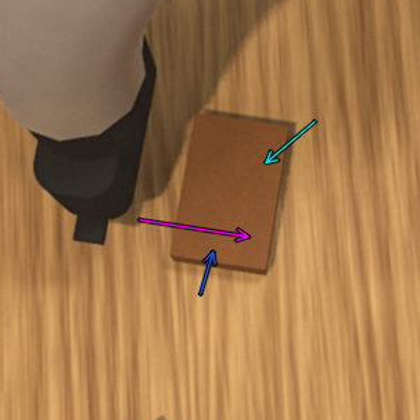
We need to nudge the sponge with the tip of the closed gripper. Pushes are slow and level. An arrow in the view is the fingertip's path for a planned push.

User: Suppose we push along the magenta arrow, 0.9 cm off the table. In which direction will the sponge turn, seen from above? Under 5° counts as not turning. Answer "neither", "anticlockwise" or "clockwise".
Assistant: anticlockwise

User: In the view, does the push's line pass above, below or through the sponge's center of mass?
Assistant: Below it

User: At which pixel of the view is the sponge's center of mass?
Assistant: (230, 194)

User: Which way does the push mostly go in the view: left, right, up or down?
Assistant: right

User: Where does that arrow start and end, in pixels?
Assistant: From (139, 219) to (248, 236)
